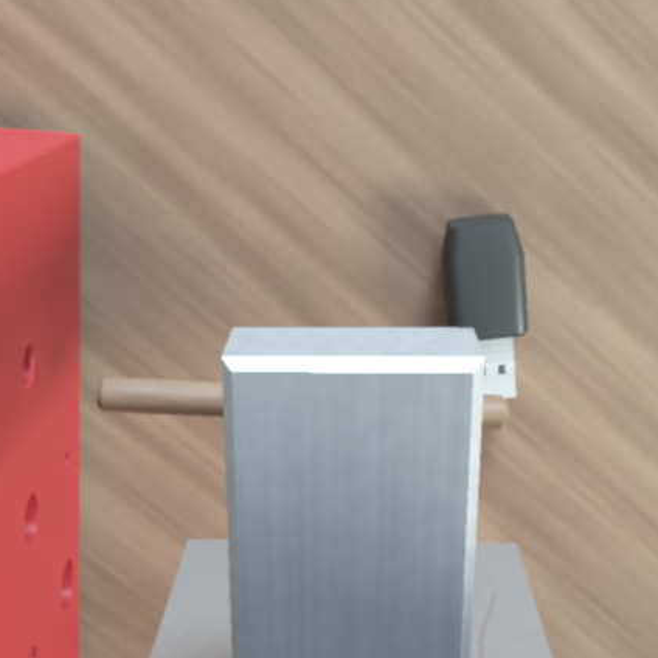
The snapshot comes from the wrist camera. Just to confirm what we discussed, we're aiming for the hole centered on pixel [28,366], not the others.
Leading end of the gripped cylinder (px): (98, 393)
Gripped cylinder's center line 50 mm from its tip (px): (409, 408)
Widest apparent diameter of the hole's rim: 40 px
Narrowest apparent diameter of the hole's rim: 10 px
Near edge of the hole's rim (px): (23, 365)
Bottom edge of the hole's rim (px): (27, 386)
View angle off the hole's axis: 76°
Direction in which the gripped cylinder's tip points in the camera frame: [-1.00, -0.05, -0.03]
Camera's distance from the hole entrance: 17.2 cm
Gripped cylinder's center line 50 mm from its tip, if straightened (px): (410, 417)

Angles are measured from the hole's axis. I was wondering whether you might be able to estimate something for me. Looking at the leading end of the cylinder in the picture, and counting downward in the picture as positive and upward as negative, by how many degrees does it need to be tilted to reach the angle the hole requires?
-2°

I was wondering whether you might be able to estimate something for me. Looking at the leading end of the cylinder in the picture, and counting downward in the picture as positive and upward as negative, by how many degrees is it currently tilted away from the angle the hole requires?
+2°

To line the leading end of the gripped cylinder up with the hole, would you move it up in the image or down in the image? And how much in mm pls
Up, 3.4 mm

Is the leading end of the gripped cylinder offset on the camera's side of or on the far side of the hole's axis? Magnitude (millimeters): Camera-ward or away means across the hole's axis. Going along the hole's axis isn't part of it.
Far side, 11.1 mm

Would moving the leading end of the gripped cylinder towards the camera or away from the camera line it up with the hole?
Towards

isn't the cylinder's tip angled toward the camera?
yes

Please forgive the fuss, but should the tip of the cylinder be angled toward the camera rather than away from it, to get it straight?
No
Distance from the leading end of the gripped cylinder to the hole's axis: 11.7 mm
